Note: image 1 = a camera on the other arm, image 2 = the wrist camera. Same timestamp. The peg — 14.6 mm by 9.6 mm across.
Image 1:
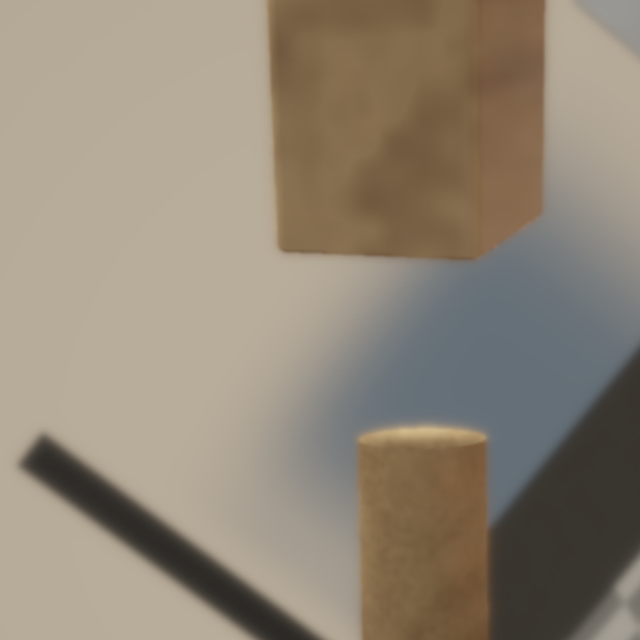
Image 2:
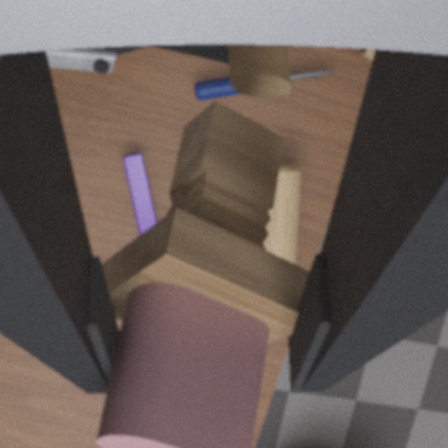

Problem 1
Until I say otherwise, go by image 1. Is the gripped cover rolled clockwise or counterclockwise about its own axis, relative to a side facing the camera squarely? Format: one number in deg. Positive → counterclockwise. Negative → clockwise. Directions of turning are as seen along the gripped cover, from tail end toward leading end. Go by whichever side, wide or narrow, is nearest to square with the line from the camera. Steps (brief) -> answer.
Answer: Across its leading end, its midline runs from [323, 229] to [515, 236]
Square to the camera, that would run from [316, 234] to [518, 231]
So it's rolled about 17° clockwise
=> -17

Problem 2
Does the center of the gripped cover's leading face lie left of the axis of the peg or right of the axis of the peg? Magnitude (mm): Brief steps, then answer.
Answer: Leading end at [417, 233], peg at [422, 437]
Gap along the axis ≈ 14.8 mm
Pushed straight on, it lands at [420, 449]
Its miss has a component of 1.9 px left
Scale that way ≈ 14.0 px/mm
Offset = 1.9 / 14.0 = 0.1 mm
=> Left, 0.1 mm

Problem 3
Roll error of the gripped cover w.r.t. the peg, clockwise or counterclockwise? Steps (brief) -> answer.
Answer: Across its leading end, its midline runs from [323, 229] to [515, 236]
Matched to the peg, that would run from [316, 234] to [518, 231]
So it's rolled about 17° clockwise
=> Clockwise

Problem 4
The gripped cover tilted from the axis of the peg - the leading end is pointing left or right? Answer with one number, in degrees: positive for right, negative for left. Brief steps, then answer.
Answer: Leading end at [417, 233]
10 mm back along its center line: [415, 82]
If it were straight, that would be at [415, 82]
The difference has a component of 0.1 px right
At about 15.04 px/mm, that's 0.1 / 15.04 = 0.0 mm
Its tail end leans asin(0.0 / 10) = 0° that way
=> 0

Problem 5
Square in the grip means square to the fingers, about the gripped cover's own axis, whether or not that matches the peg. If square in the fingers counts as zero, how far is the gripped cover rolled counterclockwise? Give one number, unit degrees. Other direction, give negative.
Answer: -32

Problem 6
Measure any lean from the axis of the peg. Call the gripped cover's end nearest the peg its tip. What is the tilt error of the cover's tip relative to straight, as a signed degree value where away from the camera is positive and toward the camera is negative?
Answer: +11°

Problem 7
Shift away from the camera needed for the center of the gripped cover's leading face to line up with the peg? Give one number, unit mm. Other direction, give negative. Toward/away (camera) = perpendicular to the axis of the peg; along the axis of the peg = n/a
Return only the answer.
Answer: 7.2

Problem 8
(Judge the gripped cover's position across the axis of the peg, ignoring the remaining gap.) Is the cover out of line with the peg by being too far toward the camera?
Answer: Yes
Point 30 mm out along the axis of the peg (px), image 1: [416, 20]
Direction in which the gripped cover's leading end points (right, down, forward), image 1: [0.02, 0.95, 0.31]
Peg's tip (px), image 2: [261, 85]
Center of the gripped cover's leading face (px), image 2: [233, 132]
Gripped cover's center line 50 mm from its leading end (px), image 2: [195, 335]
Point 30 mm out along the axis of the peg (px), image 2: [268, 194]
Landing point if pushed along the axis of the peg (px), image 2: [231, 80]

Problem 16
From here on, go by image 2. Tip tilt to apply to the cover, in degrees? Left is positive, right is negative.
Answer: +10°
